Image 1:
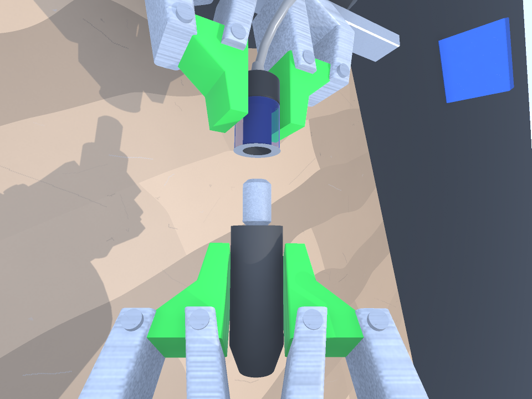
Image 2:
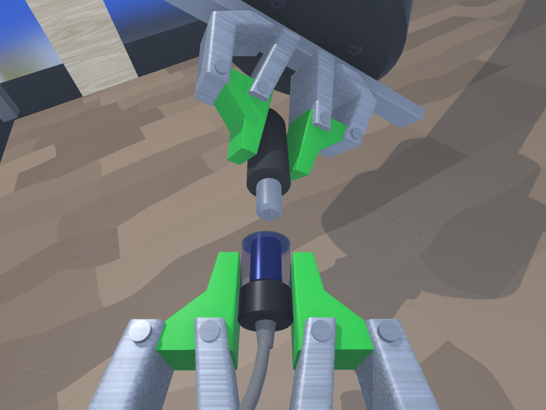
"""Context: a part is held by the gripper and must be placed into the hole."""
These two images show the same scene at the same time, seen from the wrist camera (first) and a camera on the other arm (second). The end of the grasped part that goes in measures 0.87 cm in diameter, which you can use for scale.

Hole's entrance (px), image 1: (257, 151)
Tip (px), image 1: (257, 180)
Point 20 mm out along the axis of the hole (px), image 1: (256, 213)
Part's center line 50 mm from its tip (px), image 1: (256, 351)
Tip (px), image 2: (269, 214)
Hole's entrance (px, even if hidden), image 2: (266, 244)
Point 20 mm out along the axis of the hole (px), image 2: (266, 196)
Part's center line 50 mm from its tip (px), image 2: (267, 124)
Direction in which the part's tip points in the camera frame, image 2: [0.03, 0.75, -0.66]
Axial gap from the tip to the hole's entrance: 10.1 mm
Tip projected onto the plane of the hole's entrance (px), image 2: (269, 241)
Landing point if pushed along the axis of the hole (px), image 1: (257, 148)

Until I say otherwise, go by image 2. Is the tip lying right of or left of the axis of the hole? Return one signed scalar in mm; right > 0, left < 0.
1.0

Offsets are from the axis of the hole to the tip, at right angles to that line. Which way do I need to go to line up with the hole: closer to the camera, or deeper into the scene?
Deeper into the scene.

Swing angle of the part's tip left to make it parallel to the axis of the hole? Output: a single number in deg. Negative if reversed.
1

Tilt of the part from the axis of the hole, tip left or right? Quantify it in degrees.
Right, 1 degree
